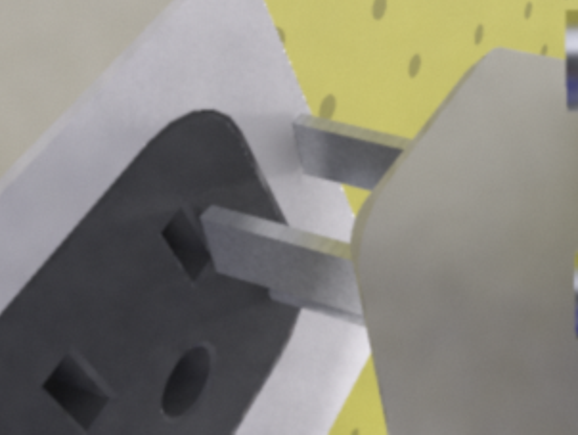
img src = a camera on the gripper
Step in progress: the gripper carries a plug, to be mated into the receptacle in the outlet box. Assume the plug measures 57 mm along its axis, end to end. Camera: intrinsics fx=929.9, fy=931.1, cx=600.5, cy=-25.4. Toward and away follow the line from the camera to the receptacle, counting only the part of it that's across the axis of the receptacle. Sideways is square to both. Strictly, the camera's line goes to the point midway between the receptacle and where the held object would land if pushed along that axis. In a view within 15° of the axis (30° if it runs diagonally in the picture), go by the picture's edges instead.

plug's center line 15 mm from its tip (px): [412, 269]
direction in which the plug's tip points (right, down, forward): [-0.95, -0.16, 0.28]
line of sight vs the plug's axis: 58.1°
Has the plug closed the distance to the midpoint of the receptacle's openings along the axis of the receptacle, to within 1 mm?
yes
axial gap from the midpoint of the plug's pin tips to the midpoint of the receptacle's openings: 0 mm
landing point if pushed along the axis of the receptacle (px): [267, 228]
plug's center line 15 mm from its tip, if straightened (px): [412, 269]
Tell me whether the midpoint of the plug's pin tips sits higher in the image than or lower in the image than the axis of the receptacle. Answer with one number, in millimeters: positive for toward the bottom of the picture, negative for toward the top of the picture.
-11
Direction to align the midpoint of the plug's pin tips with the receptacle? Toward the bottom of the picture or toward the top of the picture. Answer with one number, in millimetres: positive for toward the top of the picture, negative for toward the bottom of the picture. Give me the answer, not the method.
-11
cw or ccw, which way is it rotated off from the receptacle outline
cw
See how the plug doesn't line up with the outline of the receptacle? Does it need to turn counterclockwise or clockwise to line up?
counterclockwise
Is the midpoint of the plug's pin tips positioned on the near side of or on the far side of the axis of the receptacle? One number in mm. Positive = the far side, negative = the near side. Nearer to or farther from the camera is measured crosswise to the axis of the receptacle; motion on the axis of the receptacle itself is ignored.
7
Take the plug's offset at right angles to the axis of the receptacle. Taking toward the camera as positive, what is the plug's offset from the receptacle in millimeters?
-7 mm
